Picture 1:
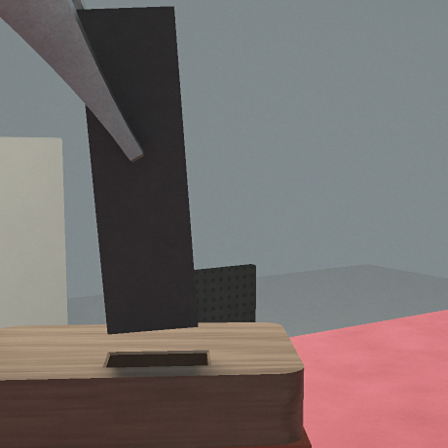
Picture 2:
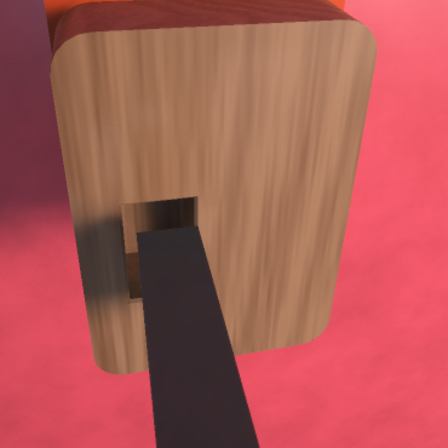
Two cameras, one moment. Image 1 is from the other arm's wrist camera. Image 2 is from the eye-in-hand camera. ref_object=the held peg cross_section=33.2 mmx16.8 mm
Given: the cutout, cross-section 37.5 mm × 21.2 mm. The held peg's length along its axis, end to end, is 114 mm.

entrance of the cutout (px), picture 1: (158, 358)
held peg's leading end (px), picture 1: (153, 325)
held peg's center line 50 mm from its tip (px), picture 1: (142, 193)
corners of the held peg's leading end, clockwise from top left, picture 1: (110, 323), (197, 316), (198, 327), (107, 334)
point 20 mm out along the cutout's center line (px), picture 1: (157, 306)
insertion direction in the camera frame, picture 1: [-0.01, 0.99, 0.17]
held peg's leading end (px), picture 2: (170, 277)
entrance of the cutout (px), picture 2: (160, 252)
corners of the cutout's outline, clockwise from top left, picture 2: (121, 207), (194, 198), (195, 292), (130, 301)
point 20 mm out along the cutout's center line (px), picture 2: (169, 300)
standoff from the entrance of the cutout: 12.7 mm
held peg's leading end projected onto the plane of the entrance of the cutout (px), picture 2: (164, 248)
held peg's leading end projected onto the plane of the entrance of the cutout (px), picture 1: (154, 357)
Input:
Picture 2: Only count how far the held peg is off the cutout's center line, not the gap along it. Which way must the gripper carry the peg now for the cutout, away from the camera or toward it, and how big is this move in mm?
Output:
Away from the camera, 1.4 mm.
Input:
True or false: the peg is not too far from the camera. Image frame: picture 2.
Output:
True
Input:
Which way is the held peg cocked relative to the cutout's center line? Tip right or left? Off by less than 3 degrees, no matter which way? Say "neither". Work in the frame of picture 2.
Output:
neither
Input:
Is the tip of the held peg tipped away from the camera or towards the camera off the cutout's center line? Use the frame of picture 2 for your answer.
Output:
away
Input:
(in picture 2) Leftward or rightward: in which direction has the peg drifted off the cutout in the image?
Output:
Rightward
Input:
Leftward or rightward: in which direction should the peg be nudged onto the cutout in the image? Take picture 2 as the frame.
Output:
Leftward
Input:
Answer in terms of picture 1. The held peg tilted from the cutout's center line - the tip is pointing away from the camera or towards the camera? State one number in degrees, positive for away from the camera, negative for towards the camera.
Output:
1
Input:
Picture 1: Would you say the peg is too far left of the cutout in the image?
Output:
Yes
